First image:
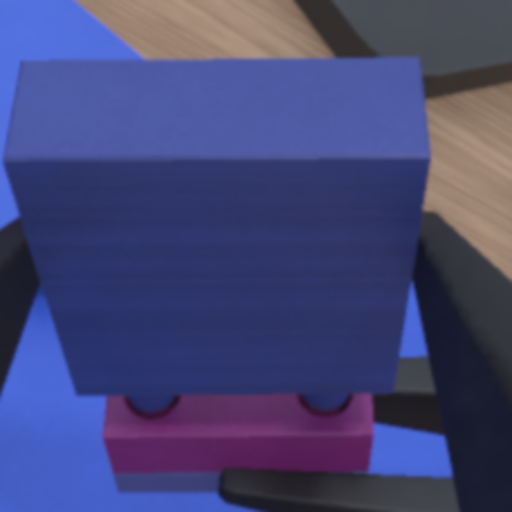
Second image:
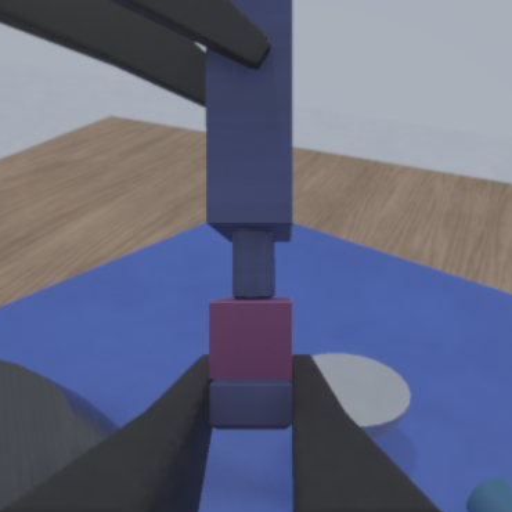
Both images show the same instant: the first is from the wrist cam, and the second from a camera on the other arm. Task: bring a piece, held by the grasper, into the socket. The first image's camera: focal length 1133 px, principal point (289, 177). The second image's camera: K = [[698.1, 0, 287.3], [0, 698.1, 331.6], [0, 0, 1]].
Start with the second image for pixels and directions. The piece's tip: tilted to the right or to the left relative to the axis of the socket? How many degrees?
0 degrees
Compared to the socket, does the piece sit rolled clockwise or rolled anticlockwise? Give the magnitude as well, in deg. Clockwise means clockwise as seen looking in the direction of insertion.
0 degrees
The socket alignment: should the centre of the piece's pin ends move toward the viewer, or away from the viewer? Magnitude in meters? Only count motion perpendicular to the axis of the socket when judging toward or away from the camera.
0.0000 m
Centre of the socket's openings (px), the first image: (238, 392)
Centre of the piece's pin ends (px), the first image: (238, 391)
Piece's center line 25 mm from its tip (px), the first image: (233, 311)
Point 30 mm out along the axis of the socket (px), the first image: (232, 293)
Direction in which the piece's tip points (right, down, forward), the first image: [0.00, 0.62, 0.79]
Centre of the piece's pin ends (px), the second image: (255, 298)
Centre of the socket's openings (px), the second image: (255, 298)
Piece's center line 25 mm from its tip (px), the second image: (255, 179)
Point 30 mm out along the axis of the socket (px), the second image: (255, 156)
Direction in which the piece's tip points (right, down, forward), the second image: [0.00, 1.00, 0.06]
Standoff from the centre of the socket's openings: 0.0001 m
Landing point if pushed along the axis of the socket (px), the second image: (255, 298)
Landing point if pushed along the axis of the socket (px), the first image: (238, 392)
